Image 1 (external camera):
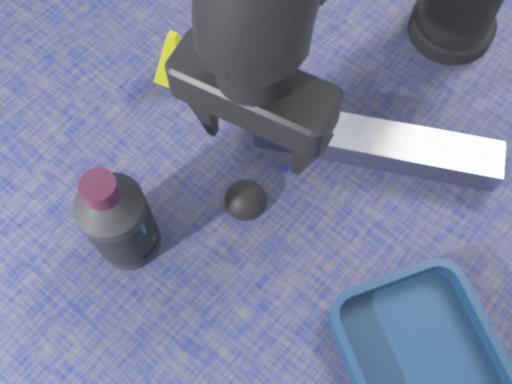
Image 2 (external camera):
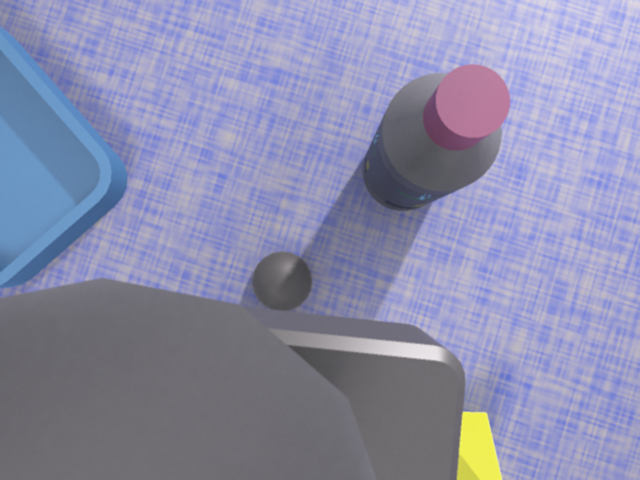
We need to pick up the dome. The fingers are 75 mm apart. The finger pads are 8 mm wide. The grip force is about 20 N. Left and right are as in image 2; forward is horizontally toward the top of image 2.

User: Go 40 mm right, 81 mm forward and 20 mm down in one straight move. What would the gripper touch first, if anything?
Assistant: The bottle
